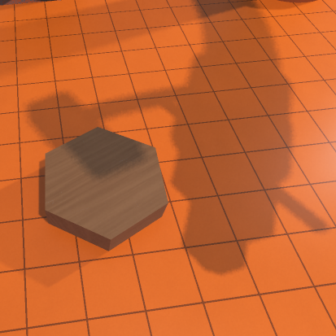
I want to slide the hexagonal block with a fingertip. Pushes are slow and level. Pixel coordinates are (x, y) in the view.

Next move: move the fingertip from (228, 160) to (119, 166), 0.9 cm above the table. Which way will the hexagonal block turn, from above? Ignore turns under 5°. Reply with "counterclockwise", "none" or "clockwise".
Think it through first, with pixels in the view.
In the view, it goes mostly left.
The center of mass is at (102, 184).
The push's line passes above the center of mass.
Pushing left, above the center of mass, turns it counterclockwise.
Answer: counterclockwise
